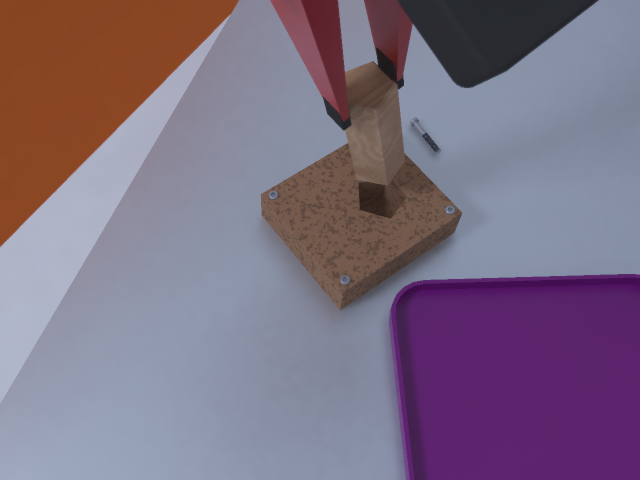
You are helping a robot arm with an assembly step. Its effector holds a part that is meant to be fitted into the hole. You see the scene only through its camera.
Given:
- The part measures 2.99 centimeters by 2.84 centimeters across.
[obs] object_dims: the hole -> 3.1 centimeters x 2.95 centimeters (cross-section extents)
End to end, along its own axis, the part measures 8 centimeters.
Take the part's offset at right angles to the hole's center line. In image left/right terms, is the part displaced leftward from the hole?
Yes
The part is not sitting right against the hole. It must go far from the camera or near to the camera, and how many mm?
Near to the camera, by 5.3 mm.
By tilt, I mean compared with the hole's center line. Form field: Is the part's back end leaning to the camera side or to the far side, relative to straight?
The back end leans 9° to the camera side.
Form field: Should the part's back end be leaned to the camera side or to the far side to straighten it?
The back end should be leaned 9° to the far side.
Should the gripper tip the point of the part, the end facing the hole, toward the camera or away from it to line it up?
Toward the camera
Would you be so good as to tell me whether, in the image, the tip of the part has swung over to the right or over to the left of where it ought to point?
It has swung 10° over to the right.
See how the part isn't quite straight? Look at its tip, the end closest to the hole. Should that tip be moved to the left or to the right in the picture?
Left
